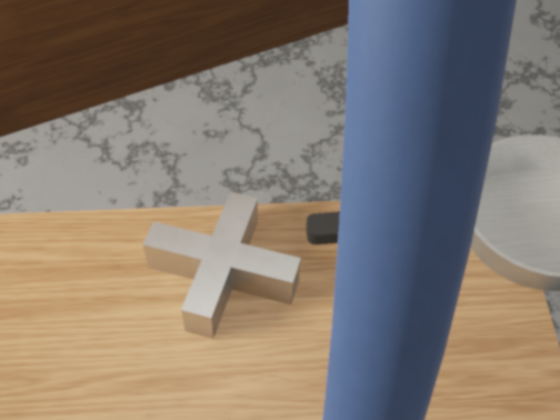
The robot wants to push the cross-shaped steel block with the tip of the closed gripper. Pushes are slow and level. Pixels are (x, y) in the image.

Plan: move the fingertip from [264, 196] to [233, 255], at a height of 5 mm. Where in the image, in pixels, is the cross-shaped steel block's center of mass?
[222, 263]

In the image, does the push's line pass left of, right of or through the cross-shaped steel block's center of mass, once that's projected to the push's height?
Through it

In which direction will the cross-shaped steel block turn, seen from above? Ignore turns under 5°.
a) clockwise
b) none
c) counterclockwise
b
